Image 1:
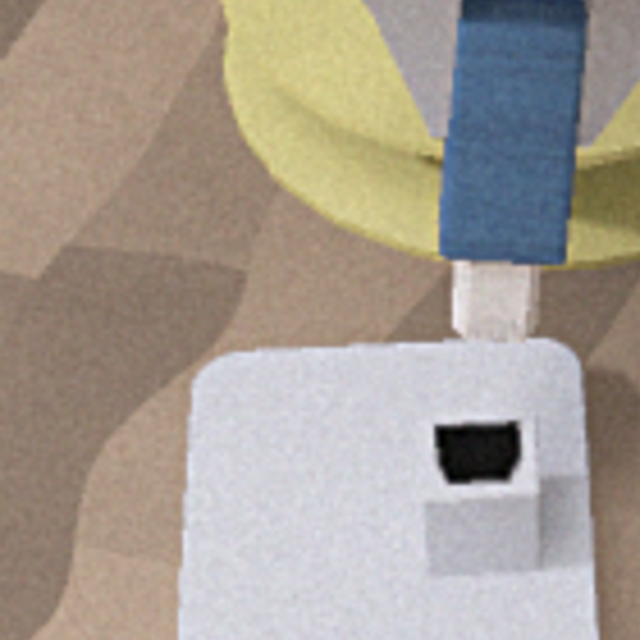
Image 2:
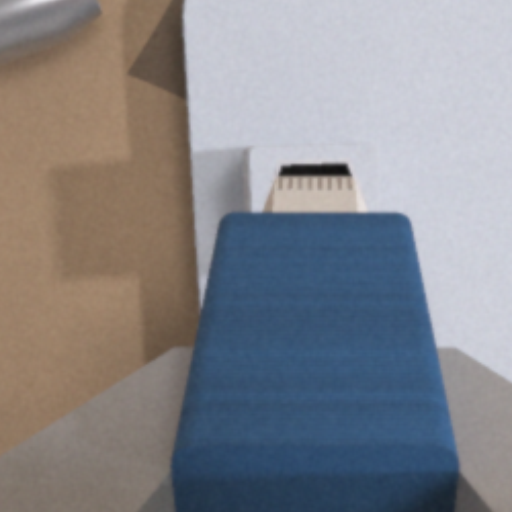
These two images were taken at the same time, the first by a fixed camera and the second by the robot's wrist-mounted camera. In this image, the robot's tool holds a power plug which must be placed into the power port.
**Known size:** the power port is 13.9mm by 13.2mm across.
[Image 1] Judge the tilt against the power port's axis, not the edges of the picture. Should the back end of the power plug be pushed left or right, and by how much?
Left, 7°
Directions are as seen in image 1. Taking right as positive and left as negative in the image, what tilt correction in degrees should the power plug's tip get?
7°
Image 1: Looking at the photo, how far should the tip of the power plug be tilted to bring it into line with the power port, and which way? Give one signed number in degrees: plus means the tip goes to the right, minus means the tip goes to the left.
7°
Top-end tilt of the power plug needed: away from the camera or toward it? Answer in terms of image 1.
The top end needs tilting 20° toward the camera.
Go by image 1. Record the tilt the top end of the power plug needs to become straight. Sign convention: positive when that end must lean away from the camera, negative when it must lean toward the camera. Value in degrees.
-20°
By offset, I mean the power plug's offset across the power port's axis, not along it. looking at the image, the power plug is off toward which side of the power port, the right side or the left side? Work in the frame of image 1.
the right side
